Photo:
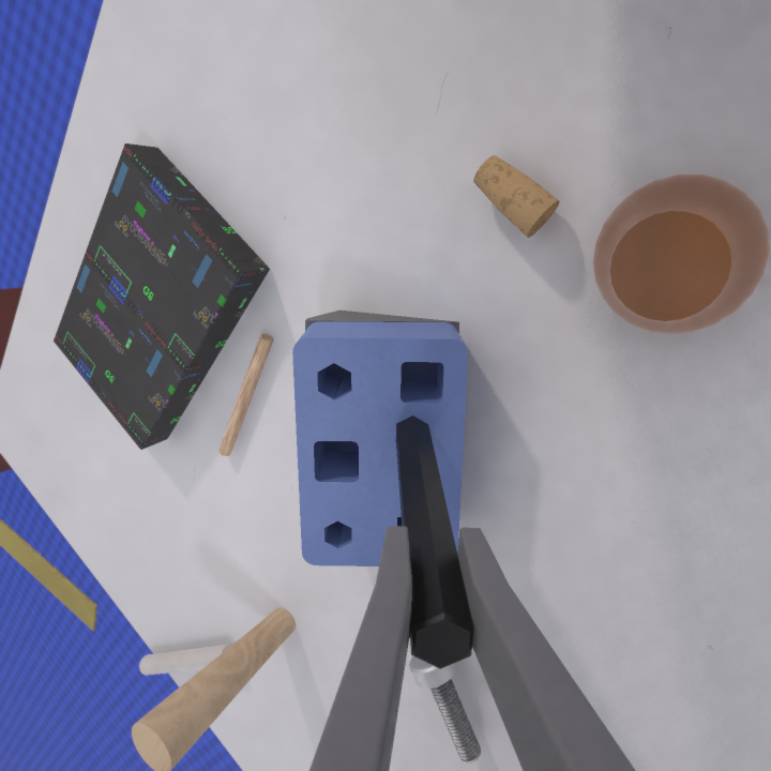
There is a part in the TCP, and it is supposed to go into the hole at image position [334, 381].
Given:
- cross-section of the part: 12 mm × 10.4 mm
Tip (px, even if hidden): [411, 431]
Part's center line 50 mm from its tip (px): [423, 513]
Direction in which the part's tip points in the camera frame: [-0.01, -0.31, 0.95]
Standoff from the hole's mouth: 0.3 mm
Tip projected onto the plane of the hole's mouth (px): [411, 431]
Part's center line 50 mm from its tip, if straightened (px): [418, 509]
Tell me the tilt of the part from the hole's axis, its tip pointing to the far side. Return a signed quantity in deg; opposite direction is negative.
-1
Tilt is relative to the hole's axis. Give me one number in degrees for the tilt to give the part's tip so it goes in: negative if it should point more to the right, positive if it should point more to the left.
-2°
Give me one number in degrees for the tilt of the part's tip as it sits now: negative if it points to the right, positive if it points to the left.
+2°
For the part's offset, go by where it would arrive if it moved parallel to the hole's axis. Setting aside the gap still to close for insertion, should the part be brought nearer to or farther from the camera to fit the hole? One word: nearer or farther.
nearer
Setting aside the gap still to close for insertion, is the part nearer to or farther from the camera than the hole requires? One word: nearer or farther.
farther
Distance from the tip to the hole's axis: 30.1 mm
